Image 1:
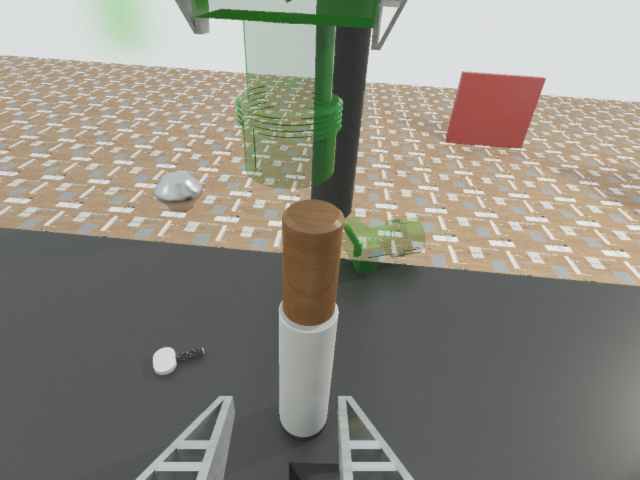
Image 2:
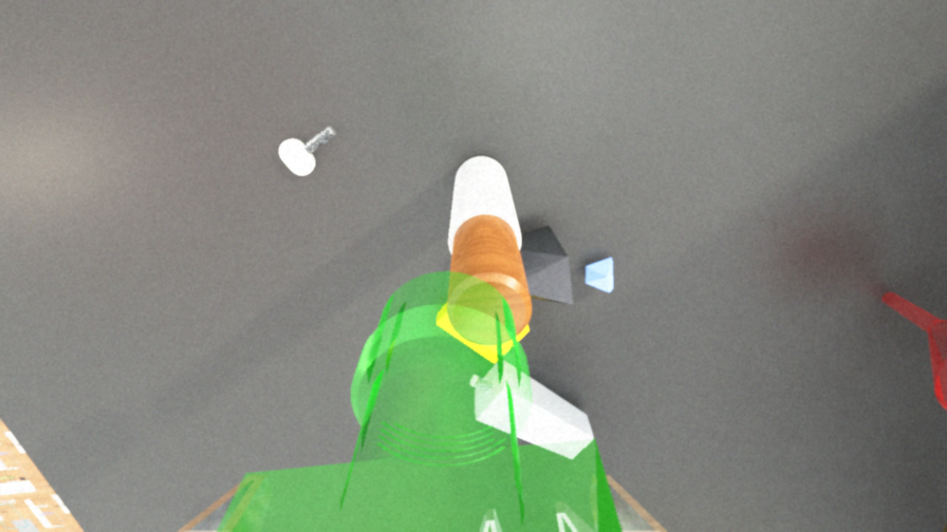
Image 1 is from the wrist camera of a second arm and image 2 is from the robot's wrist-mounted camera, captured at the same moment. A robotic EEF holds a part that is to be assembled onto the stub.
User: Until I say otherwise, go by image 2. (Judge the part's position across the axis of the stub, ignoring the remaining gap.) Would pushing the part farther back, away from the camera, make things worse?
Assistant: No
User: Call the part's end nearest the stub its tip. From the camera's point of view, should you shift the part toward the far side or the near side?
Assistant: The far side
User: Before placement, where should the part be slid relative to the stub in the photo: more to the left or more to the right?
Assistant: It should be slid more to the right.
